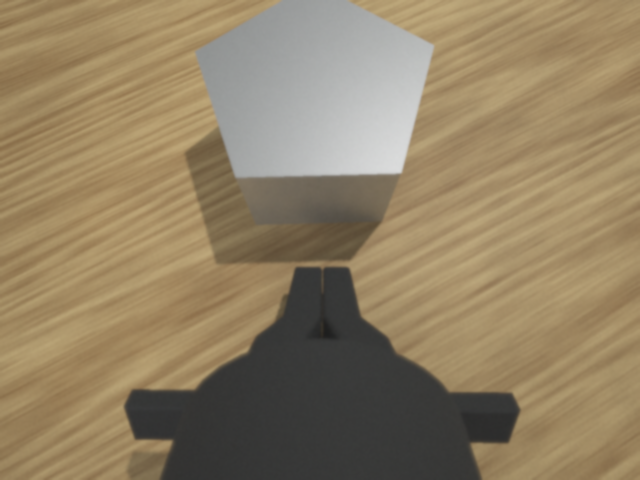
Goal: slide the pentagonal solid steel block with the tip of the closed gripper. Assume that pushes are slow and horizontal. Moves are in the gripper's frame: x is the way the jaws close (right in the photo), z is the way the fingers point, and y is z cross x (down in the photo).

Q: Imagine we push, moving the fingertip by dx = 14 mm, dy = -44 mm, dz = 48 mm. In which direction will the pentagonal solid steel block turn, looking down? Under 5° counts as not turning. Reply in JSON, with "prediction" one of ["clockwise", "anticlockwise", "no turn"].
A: {"prediction": "anticlockwise"}

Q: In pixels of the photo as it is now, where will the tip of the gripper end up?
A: (357, 130)

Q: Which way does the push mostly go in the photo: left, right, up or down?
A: up
